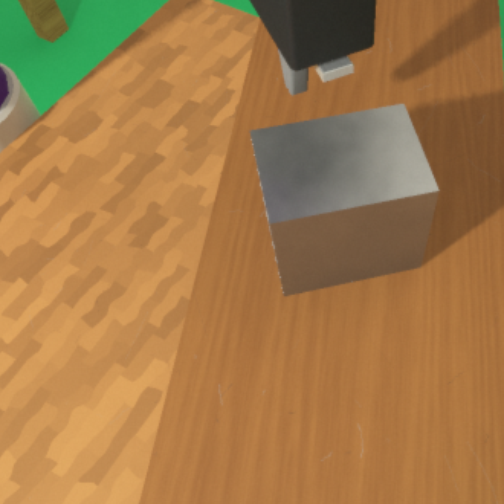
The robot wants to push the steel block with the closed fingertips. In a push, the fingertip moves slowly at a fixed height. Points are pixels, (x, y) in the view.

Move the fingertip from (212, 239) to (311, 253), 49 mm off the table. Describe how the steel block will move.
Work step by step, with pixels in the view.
In the view, it goes mostly right.
The center of mass is at (341, 204). Projected to the push's height, it's at (341, 194).
The push's line passes below the center of mass.
Pushing right, below the center of mass, turns it counterclockwise.
Answer: It slides, and turns counterclockwise by about 25° (seen from above).
